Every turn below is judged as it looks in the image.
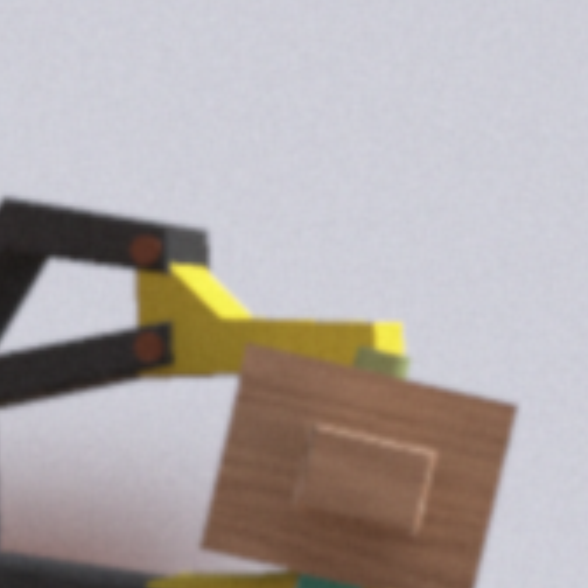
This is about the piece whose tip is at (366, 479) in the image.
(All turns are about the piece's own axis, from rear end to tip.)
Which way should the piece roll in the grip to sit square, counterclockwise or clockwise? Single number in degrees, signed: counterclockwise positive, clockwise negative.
15

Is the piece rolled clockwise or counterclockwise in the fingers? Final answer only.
Clockwise
